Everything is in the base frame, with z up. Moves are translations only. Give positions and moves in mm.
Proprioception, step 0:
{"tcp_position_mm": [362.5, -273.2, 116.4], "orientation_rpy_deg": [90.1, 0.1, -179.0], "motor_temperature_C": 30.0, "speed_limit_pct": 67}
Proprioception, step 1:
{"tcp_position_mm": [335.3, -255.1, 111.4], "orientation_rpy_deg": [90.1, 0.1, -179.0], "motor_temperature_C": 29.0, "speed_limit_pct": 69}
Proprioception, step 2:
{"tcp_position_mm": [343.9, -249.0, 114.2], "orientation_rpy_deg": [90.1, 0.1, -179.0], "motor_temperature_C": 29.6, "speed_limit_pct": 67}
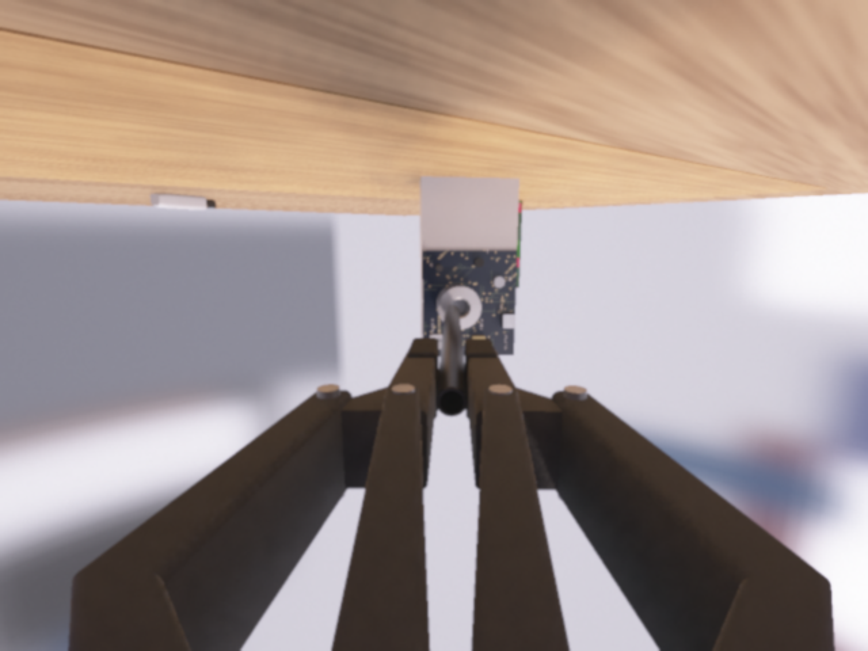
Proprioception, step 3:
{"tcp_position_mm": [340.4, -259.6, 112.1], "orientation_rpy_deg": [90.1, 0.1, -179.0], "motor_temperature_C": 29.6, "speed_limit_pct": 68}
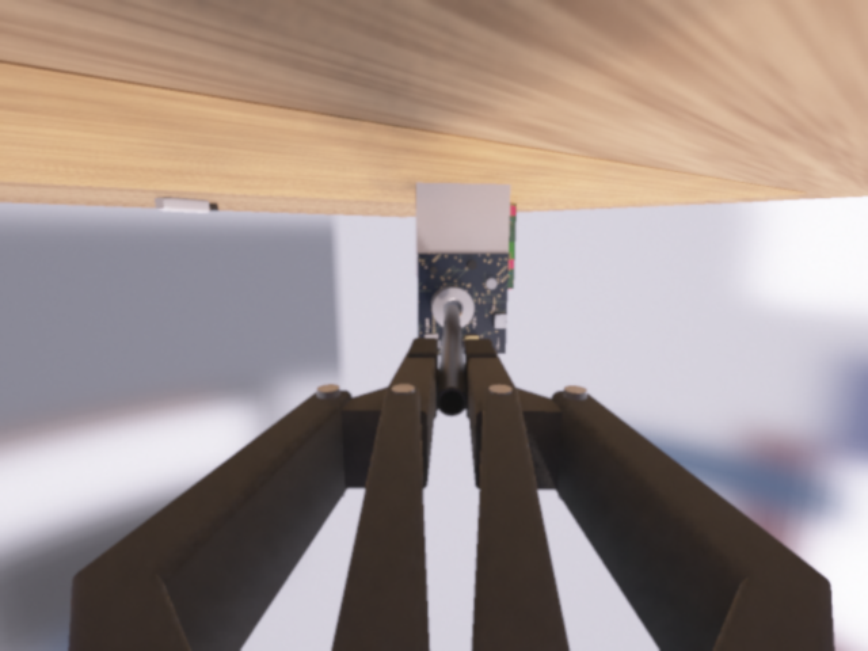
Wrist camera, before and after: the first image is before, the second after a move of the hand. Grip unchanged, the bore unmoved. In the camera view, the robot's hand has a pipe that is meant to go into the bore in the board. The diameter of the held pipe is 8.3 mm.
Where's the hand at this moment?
[340.4, -259.6, 112.1]
